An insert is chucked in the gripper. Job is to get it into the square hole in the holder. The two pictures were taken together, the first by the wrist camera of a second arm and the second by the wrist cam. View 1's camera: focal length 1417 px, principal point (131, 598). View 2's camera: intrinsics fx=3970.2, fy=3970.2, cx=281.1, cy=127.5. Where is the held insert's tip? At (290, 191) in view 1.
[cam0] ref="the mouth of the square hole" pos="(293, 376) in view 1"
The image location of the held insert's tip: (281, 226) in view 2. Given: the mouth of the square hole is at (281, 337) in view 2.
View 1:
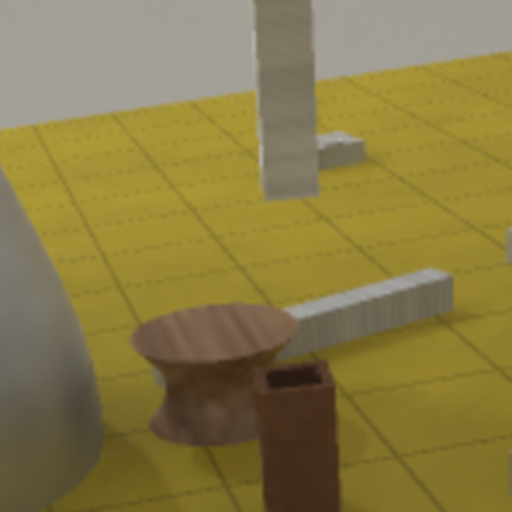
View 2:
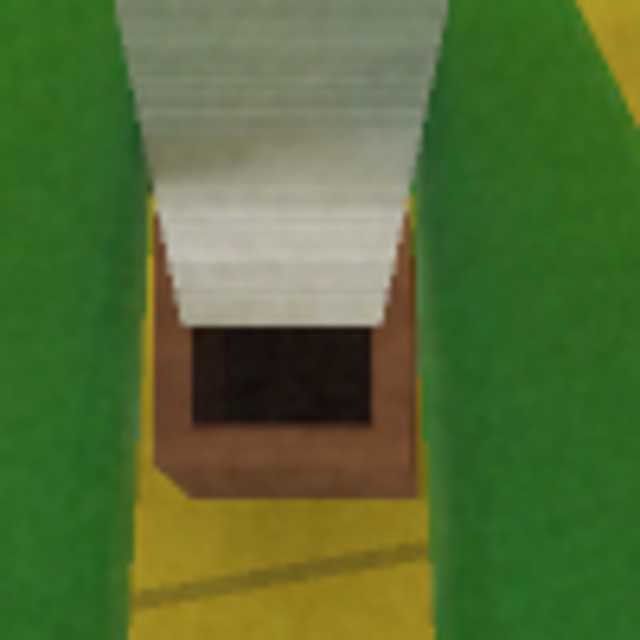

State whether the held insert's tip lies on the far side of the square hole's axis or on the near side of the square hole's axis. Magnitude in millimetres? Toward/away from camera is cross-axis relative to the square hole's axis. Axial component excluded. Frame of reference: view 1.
2 mm to the near side

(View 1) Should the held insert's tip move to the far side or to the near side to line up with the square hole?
far side

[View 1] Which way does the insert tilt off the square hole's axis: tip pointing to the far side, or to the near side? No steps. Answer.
far side

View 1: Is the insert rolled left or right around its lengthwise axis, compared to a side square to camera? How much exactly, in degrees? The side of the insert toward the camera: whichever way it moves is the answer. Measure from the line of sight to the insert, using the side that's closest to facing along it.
Can't tell exactly from this view: probably between 2 degrees left and 29 degrees right. A closer look or another angle would help.

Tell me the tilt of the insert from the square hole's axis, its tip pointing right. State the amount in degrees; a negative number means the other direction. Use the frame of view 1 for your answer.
-1

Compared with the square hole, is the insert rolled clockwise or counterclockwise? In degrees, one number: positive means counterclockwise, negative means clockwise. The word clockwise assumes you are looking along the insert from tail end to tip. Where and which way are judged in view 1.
0
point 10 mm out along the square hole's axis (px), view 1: (289, 322)
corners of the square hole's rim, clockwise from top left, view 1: (265, 370), (316, 364), (322, 383), (269, 389)
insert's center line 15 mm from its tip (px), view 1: (285, 96)
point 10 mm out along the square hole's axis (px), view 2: (270, 315)
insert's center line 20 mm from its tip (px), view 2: (281, 152)
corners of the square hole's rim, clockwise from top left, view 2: (193, 249), (369, 248), (370, 425), (192, 426)
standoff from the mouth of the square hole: 33 mm
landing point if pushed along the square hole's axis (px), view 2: (315, 311)
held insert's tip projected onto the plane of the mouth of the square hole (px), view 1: (301, 379)

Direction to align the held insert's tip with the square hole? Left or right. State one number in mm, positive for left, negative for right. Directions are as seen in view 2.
2

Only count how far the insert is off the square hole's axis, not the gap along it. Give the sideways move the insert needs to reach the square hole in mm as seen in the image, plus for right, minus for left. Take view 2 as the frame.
-2 mm

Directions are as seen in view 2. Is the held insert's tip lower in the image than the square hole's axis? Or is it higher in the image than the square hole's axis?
higher

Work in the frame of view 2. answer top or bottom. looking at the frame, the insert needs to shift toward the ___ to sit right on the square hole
bottom

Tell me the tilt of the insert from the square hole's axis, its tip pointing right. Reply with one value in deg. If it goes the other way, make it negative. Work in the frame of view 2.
-3
